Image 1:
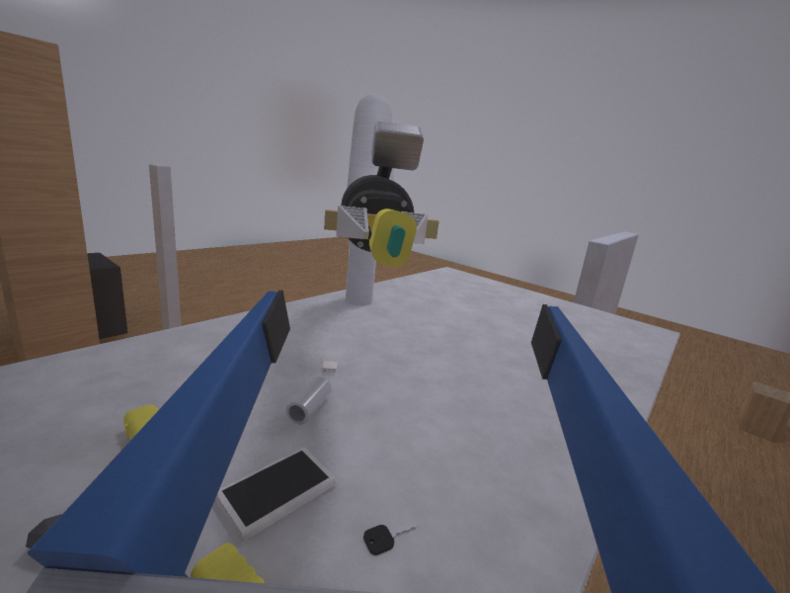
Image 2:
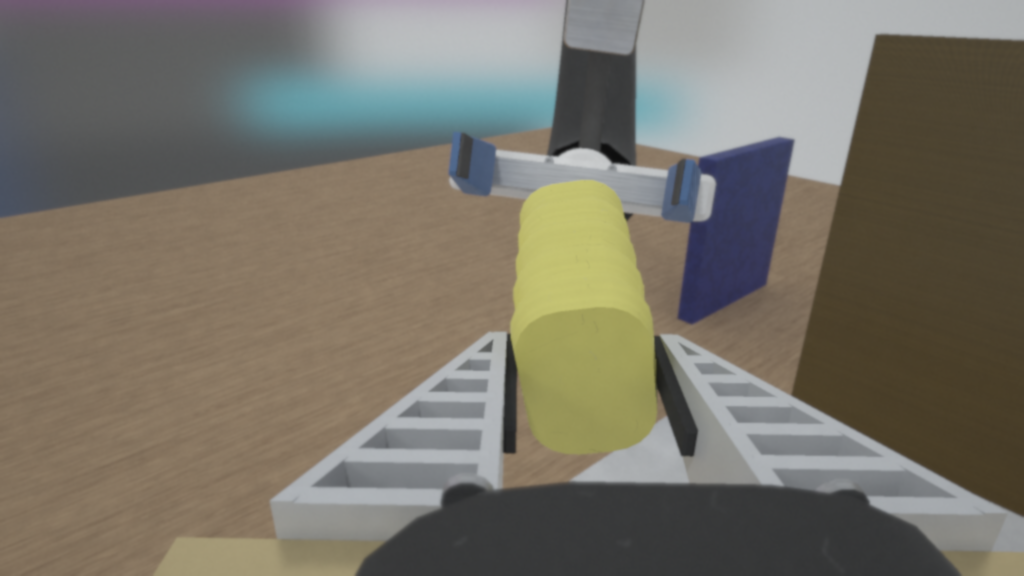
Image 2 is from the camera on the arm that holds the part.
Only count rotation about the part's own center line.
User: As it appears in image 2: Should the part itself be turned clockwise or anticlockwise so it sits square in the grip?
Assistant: clockwise
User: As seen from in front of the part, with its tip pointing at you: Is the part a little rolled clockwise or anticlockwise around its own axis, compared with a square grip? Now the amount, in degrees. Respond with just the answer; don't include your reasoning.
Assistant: clockwise, 10°
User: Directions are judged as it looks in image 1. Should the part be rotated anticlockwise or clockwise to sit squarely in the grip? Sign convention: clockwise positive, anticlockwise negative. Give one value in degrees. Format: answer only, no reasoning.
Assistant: -10
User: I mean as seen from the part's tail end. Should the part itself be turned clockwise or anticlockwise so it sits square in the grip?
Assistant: clockwise
